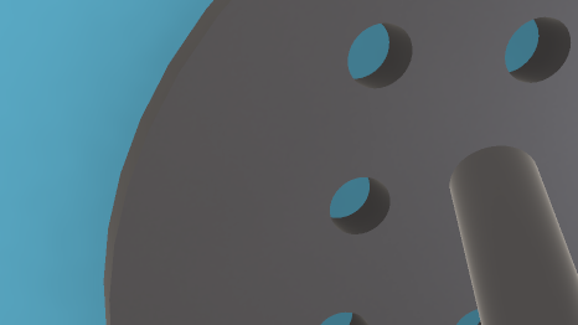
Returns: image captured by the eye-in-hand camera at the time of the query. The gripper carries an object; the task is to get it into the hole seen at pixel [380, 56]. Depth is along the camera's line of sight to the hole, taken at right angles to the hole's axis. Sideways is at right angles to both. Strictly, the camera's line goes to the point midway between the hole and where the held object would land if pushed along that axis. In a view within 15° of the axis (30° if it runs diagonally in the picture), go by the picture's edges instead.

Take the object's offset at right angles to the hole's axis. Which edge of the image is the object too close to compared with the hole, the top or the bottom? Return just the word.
bottom
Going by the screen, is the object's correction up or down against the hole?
The correction is up on the screen.
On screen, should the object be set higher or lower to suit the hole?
higher
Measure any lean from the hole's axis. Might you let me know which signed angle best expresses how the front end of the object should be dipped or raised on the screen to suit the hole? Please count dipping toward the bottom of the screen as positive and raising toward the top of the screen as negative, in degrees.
+20.5°
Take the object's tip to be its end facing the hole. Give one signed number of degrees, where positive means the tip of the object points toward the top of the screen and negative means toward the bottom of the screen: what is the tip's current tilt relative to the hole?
20.5
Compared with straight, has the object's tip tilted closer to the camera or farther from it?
Farther from the camera.
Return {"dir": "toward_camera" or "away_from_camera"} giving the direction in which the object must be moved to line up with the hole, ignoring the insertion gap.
{"dir": "toward_camera"}
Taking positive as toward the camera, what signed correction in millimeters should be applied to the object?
+4.8 mm
